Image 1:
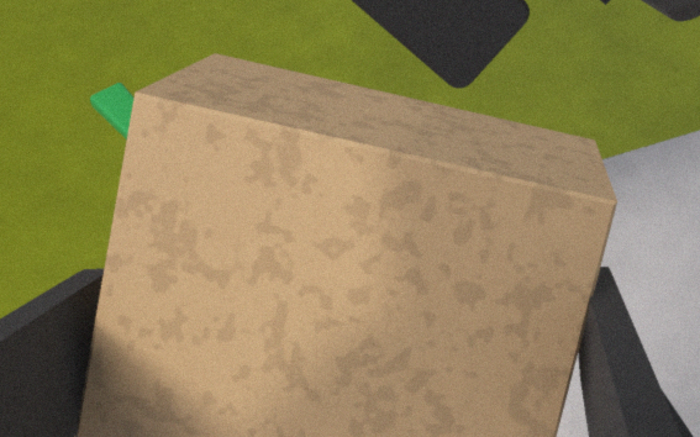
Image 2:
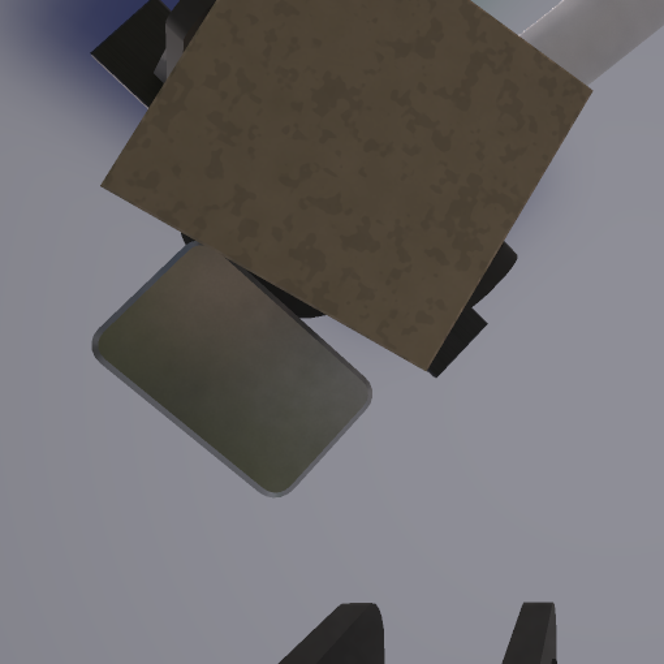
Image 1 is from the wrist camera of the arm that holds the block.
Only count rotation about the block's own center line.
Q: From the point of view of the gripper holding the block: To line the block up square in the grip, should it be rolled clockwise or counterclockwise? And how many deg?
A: 13° counterclockwise
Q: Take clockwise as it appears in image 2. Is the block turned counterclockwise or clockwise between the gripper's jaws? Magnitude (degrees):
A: 13° counterclockwise
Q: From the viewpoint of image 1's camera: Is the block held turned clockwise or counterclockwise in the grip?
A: Clockwise
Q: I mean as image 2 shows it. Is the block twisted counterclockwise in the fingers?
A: Yes
